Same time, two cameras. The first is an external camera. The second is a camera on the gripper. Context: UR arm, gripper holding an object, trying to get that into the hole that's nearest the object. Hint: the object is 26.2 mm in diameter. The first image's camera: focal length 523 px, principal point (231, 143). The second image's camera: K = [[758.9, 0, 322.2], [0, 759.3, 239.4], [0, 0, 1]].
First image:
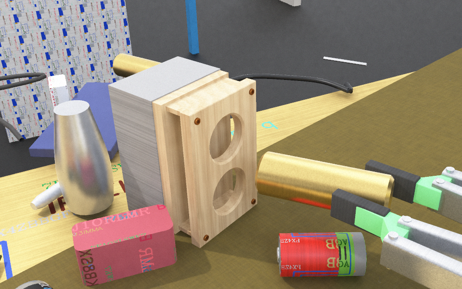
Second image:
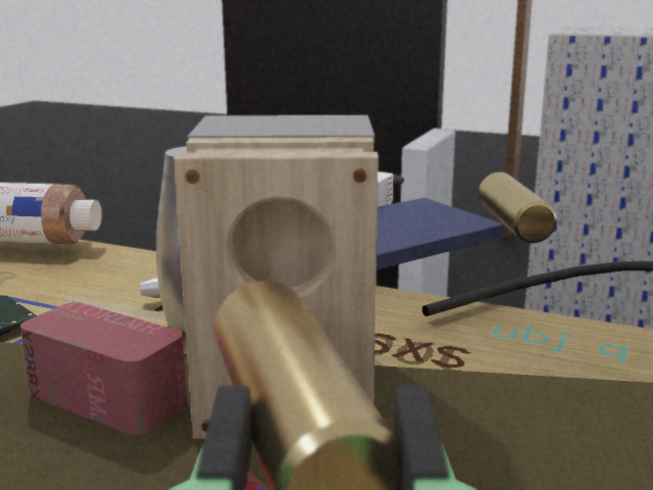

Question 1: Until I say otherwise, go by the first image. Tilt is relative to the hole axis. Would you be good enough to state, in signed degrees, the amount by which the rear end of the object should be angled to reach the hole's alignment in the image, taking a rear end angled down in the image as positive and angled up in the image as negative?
+10°
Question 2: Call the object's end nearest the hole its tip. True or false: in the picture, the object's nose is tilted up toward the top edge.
False
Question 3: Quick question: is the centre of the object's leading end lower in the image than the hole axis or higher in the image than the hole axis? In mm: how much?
11.0 mm lower
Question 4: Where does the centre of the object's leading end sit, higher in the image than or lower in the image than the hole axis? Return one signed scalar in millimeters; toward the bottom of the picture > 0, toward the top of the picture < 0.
11.0
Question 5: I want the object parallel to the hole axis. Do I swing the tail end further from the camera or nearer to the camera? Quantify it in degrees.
13° nearer
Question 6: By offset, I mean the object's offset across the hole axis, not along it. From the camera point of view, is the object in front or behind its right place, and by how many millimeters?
Behind, 3.1 mm
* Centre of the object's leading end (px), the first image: (261, 172)
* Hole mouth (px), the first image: (227, 139)
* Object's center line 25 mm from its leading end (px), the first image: (301, 180)
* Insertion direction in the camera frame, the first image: [-0.76, -0.30, 0.57]
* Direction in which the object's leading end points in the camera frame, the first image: [-0.92, -0.18, 0.36]
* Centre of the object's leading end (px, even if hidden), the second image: (260, 322)
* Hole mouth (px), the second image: (280, 250)
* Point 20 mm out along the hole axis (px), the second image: (277, 273)
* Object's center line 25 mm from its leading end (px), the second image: (281, 363)
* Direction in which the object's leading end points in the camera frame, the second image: [-0.28, -0.31, 0.91]
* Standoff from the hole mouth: 30.3 mm
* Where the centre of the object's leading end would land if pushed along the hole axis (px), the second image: (267, 281)
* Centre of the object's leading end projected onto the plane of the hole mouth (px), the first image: (223, 156)
